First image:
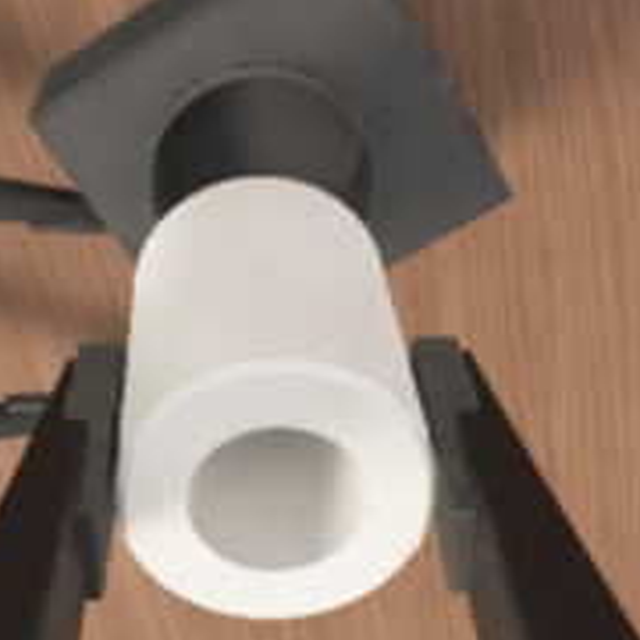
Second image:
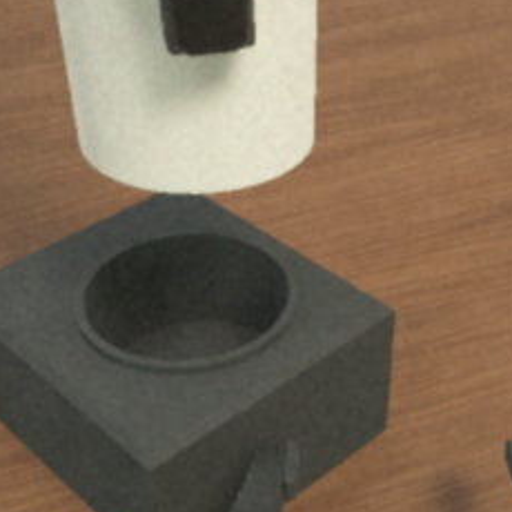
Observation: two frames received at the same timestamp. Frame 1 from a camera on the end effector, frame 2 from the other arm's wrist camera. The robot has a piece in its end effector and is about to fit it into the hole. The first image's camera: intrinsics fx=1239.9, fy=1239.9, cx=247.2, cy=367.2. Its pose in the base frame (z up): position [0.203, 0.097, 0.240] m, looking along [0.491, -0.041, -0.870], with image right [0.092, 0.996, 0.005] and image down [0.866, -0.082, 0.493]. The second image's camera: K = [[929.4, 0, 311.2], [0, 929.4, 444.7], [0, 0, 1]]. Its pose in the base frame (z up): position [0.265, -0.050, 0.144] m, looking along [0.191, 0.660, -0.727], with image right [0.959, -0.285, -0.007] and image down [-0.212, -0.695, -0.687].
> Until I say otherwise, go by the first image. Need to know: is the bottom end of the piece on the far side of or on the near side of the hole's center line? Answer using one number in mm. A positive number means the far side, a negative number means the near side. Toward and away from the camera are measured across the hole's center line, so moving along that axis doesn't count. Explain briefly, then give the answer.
The first image: leading end at (259, 293), hole at (261, 185)
The second image: leading end at (197, 133), hole at (186, 292)
Let g be the gap along the axis, d the offset away from the first image's camera, and s the offset to the right in the first image
s ≈ -1.0 mm
In the first image it looks 16.3 mm out along the axis: 0.36 g + 0.93 d + 0.01 s = 16.3
In the second image it looks 25.3 mm out along the axis: 0.8 g + 0.04 d + 0.6 s = 25.3
Solving: g = 32.1 mm, d = 5.1 mm
Answer: 5.1
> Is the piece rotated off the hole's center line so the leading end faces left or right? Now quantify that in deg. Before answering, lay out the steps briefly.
Leading end at (259, 293)
50 mm back along its center line: (276, 488)
If it were straight, that would be at (265, 477)
The difference has a component of 10.7 px right
At about 8.38 px/mm, that's 10.7 / 8.38 = 1.3 mm
Its rear end leans asin(1.3 / 50) = 1° that way, so its leading end points left
Answer: Left, 1°
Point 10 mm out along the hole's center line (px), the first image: (262, 207)
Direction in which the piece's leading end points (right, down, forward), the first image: [-0.03, -0.52, 0.85]
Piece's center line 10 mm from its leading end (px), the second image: (193, 73)
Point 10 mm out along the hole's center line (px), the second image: (181, 248)
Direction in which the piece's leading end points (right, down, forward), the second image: [-0.02, 0.71, 0.70]
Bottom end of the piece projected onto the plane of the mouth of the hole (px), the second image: (214, 291)
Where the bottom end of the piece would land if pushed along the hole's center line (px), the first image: (257, 212)
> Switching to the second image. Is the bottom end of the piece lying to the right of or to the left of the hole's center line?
Right
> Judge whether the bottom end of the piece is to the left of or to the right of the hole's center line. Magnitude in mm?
Right, 5.1 mm
